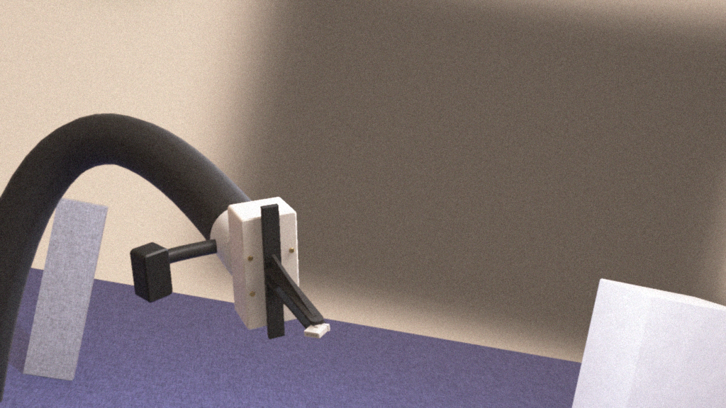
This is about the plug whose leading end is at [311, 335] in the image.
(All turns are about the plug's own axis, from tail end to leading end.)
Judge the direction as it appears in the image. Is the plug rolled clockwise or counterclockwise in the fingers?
Counterclockwise
